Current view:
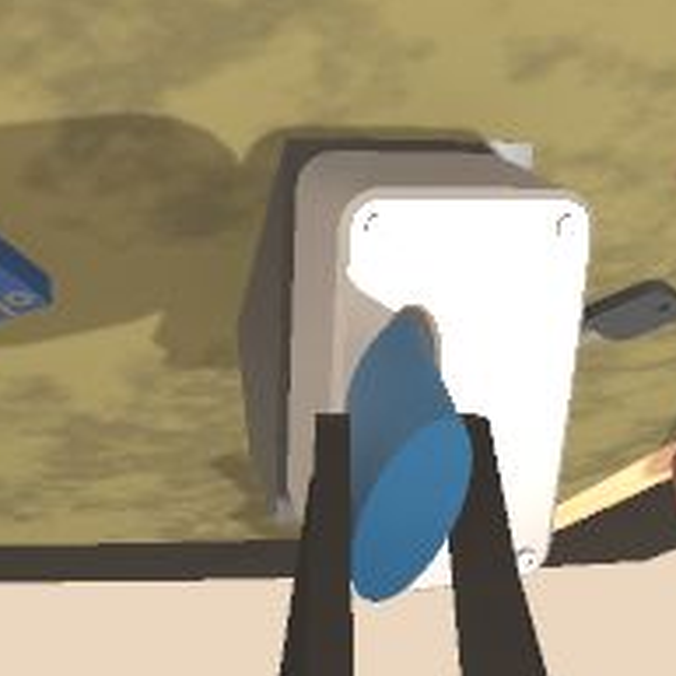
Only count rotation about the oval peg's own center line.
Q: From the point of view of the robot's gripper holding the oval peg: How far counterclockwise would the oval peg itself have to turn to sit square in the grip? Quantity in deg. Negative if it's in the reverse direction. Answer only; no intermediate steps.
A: 24
